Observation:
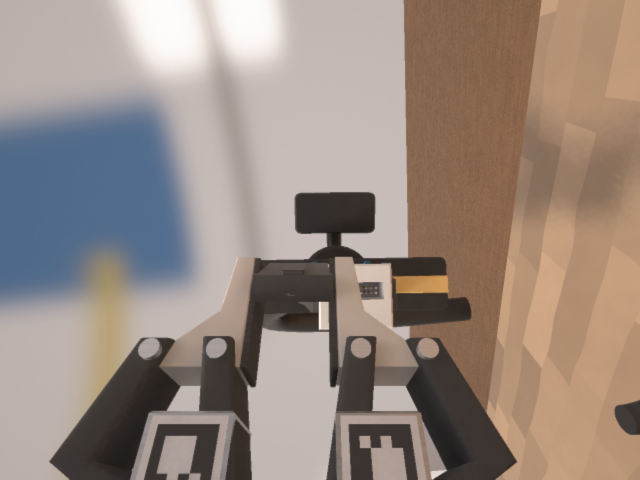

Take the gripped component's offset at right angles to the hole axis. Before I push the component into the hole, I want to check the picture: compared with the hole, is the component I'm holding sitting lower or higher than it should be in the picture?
higher
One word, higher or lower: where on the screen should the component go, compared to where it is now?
lower
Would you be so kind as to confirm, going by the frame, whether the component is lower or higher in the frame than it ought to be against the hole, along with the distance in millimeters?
Higher, 8 mm
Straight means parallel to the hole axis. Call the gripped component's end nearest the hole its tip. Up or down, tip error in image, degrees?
Up 8°
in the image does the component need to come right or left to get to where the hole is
right
